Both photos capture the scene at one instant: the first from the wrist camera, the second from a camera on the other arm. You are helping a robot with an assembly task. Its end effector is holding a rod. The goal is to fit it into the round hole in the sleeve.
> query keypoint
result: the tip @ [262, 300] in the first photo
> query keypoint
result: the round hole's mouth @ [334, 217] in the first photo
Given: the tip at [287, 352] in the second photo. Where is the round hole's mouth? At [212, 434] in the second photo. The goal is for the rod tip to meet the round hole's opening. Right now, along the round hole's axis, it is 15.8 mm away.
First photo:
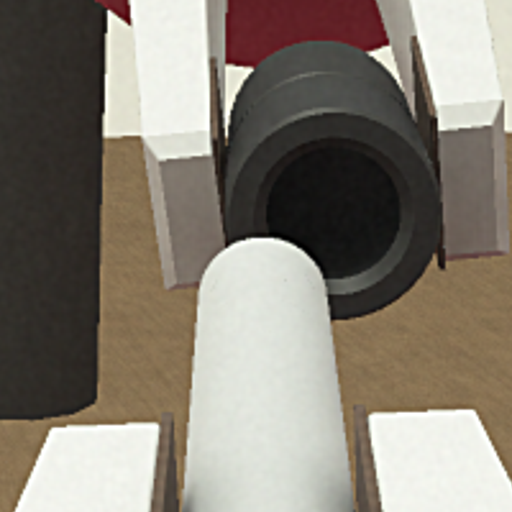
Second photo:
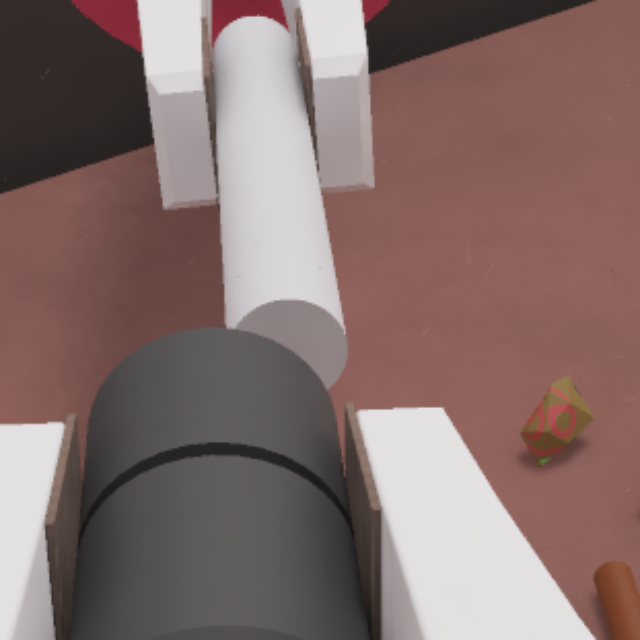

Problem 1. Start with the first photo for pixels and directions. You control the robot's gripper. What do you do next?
Shift the rod 6.4 mm right and 2.8 mm toward the top of the picture. Then push it straight in.
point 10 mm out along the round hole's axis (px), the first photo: [339, 247]
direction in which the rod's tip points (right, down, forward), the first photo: [-0.04, -0.39, 0.92]
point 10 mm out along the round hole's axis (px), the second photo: [210, 368]
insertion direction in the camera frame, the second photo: [0.05, 0.59, -0.81]
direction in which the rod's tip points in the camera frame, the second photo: [0.05, 0.59, -0.81]
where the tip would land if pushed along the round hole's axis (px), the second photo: [299, 453]
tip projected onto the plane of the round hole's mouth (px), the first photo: [261, 248]
